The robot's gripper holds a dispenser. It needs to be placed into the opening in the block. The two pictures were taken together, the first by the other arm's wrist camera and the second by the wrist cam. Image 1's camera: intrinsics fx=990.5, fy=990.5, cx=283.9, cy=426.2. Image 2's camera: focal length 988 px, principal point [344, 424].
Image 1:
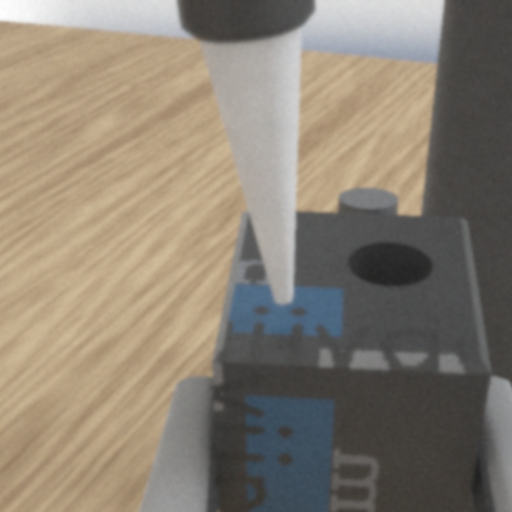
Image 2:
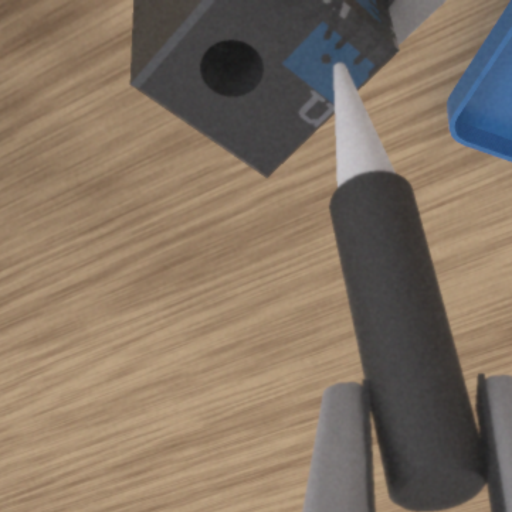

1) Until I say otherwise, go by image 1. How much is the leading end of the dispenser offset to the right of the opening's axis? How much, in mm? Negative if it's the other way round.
-13.9

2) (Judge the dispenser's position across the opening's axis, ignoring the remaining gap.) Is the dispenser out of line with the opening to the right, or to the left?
left

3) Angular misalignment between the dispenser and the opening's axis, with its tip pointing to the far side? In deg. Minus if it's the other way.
-3

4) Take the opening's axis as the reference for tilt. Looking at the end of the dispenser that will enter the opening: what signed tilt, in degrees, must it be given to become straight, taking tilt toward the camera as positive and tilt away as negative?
-3°

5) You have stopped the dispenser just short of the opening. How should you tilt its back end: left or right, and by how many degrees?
Right, 7°

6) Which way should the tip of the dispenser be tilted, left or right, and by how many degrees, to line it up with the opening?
Left, 7 degrees

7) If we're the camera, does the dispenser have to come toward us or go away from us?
away from us

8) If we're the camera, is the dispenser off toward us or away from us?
toward us
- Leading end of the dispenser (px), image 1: [283, 299]
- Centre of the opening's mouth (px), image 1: [390, 263]
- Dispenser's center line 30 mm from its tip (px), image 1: [253, 60]
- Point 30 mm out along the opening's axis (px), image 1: [409, 47]
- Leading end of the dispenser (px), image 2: [339, 67]
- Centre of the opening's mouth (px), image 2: [232, 69]
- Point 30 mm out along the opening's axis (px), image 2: [239, 167]
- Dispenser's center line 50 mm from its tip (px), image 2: [387, 270]
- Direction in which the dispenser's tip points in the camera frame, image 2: [-0.16, -0.85, 0.51]
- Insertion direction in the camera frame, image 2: [-0.11, -0.78, 0.62]
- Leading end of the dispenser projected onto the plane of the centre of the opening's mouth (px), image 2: [338, 59]
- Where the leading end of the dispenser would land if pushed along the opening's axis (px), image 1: [283, 317]
